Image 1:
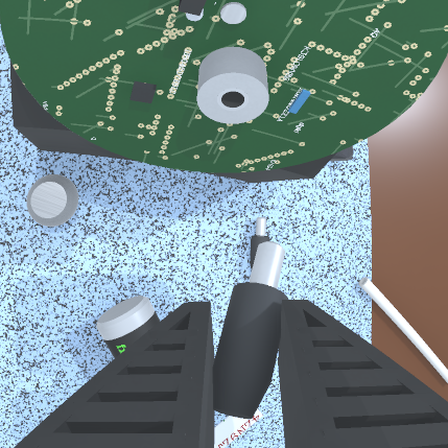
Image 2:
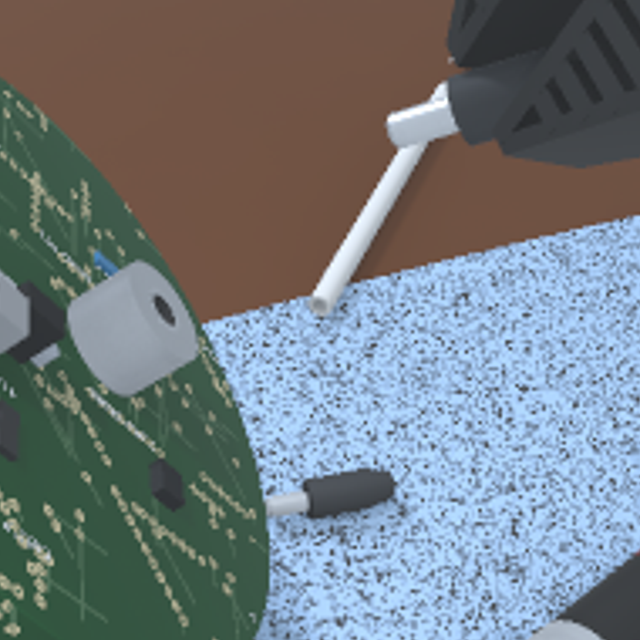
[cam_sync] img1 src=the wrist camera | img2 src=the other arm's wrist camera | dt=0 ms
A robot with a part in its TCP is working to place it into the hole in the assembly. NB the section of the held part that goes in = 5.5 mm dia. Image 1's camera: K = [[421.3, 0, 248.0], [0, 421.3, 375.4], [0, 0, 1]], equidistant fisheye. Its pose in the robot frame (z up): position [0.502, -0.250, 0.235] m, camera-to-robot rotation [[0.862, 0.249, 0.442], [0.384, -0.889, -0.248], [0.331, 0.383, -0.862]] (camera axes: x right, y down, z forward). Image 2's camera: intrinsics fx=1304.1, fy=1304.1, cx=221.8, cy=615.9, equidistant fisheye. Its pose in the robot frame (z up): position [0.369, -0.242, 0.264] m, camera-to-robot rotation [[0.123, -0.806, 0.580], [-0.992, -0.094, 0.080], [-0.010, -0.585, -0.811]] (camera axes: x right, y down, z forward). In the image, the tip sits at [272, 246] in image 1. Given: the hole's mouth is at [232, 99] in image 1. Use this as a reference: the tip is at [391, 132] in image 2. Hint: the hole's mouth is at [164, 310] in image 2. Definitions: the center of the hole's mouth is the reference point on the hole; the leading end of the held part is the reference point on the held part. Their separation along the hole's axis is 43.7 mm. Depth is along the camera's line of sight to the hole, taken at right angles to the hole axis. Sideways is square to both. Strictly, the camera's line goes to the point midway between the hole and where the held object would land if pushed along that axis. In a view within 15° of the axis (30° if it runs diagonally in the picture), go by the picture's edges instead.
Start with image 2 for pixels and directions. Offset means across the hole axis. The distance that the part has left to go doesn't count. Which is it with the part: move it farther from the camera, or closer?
Move it closer to the camera, 5 mm.

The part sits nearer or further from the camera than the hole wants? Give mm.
Further, 5 mm.

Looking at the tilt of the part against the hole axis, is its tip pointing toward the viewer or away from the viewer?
Away

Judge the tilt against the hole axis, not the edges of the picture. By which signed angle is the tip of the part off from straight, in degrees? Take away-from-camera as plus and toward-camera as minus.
+8°

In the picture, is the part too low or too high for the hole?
It's too high in the picture.

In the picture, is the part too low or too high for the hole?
It's too high in the picture.

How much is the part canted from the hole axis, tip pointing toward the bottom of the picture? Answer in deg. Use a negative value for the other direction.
-12

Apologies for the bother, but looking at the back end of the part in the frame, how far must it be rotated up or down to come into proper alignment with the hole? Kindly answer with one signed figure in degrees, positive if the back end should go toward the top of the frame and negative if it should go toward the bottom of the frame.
+12°
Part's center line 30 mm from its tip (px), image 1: [237, 393]
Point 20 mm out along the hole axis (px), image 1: [233, 155]
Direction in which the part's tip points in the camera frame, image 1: [0.22, -0.95, 0.21]
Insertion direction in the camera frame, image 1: [-0.03, -0.98, 0.21]
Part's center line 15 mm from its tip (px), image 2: [486, 103]
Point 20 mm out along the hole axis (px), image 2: [271, 246]
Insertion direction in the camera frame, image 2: [-0.82, 0.39, 0.42]
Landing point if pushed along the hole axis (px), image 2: [154, 273]
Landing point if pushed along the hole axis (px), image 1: [262, 101]
